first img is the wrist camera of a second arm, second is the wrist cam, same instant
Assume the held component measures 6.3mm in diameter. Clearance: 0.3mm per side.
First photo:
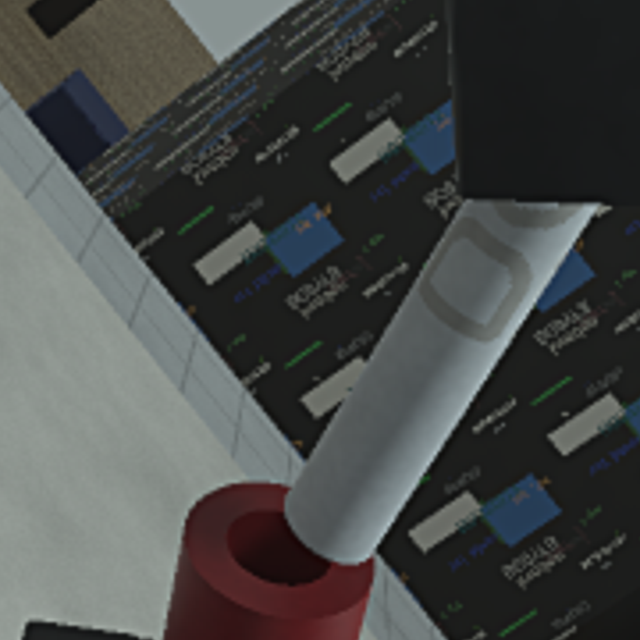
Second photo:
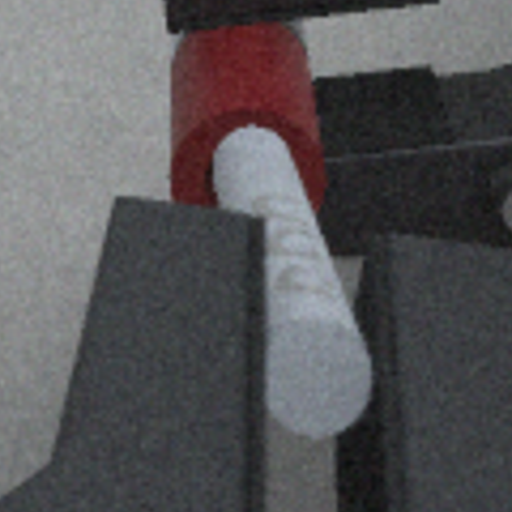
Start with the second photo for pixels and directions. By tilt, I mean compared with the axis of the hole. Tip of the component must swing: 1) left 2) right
2

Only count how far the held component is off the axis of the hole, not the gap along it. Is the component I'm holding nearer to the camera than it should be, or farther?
It's nearer than it should be.

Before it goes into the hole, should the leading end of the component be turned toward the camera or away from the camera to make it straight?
toward

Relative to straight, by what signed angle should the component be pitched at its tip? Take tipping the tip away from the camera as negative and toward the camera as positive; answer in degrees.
+15°

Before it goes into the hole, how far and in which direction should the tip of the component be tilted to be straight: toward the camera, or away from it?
15° toward the camera
